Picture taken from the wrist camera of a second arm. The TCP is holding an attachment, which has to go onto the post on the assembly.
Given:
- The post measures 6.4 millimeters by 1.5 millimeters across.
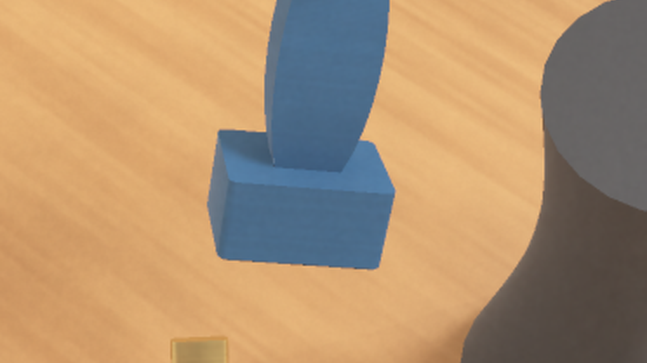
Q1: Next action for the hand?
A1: Tilt the attachment's rear end 9° to the left and 15° away from the viewer, pivoting on its leading end. Move the attachment 10 mm to the left and 2 mm toward the viewer. Then push it straight on.

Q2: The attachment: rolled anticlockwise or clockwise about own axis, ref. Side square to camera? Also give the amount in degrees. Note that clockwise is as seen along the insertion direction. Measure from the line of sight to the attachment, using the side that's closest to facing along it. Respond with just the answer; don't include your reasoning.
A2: anticlockwise, 13°
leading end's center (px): [290, 236]
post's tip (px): [199, 339]
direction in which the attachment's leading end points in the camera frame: [-0.13, 0.87, 0.47]
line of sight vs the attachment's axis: 62°
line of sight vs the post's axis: 72°
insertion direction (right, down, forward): [0.01, 0.98, 0.22]
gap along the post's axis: 11 mm
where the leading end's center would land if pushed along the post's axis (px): [290, 333]
